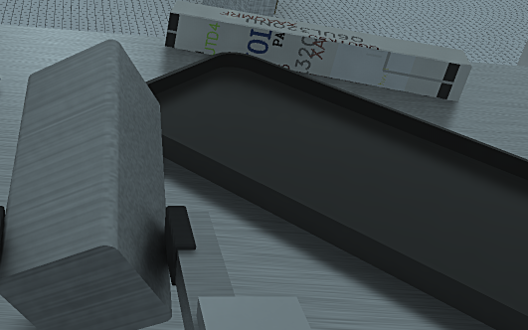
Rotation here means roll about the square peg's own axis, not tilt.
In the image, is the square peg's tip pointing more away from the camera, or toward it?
Away
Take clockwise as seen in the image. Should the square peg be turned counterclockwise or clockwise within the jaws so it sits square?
Clockwise
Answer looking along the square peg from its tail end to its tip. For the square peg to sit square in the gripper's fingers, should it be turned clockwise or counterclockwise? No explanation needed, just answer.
Clockwise
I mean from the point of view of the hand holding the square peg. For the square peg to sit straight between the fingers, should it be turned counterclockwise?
No
